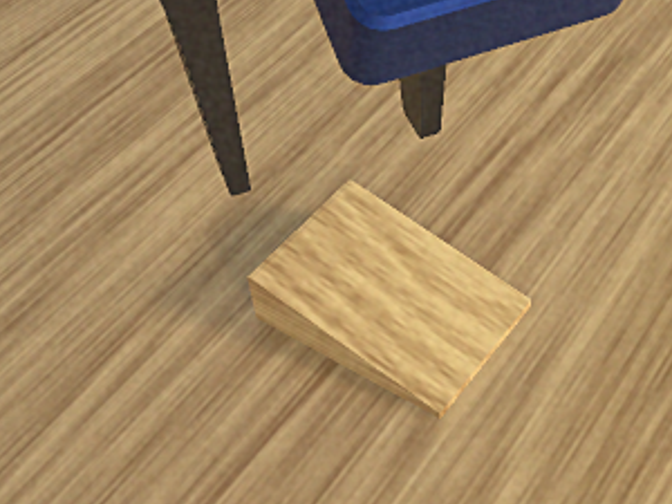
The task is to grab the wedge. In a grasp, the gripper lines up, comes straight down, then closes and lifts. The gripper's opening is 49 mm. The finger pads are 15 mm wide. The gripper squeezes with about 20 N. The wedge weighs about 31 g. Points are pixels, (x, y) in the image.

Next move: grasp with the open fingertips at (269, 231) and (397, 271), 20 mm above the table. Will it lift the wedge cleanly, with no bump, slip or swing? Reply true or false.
false
